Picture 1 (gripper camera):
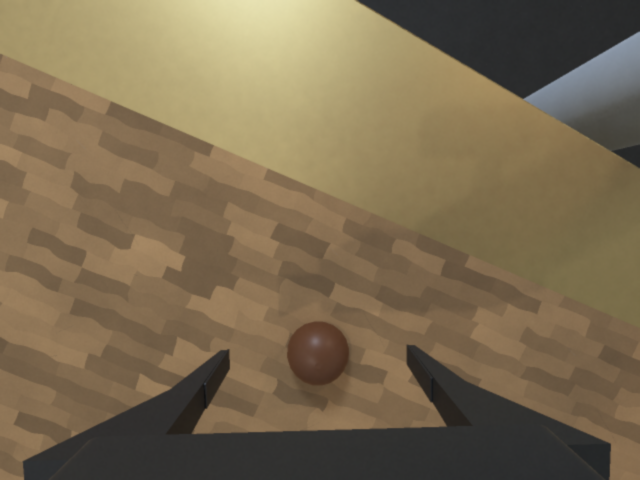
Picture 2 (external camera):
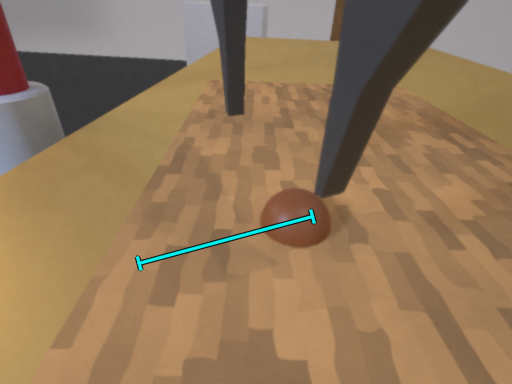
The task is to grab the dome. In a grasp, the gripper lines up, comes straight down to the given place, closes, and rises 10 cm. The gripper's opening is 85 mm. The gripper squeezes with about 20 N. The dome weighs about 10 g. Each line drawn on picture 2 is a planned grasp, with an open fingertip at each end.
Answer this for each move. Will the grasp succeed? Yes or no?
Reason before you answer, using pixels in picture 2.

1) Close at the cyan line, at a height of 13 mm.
Open fingertips: (139, 263) and (312, 216)
Way in: a finger hits the dome at (309, 204).
Answer: No
